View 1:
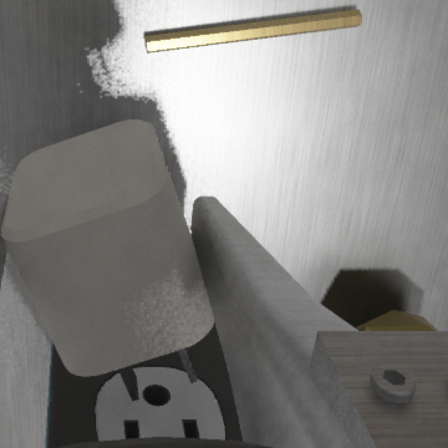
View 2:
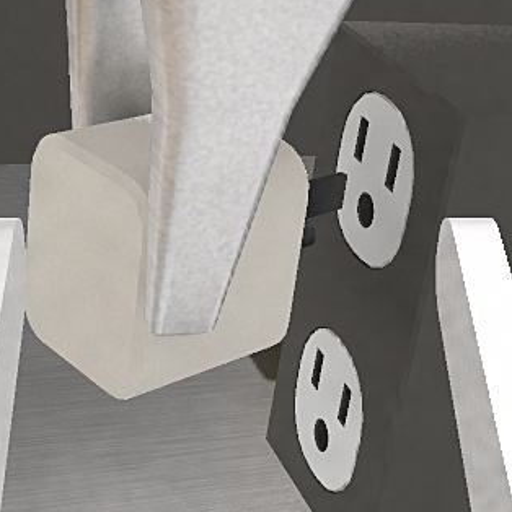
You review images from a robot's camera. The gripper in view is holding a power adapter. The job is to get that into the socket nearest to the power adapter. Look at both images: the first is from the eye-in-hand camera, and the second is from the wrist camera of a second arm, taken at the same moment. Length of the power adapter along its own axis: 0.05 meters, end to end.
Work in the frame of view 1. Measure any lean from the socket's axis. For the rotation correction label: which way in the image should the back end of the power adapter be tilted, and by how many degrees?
Right, 22°
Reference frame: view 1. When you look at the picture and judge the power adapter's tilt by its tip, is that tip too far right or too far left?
The tip is too far right.
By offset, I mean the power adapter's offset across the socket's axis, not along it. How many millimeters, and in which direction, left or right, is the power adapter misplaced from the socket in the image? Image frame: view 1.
0.8 mm, left
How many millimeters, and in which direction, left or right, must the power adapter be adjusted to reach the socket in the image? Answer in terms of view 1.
0.8 mm, right
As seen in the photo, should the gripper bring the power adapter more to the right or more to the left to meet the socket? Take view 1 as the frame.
It should bring it more to the right.
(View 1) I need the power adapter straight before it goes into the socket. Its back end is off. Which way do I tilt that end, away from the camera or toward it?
Away from the camera.
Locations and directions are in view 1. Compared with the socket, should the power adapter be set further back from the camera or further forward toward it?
Further forward
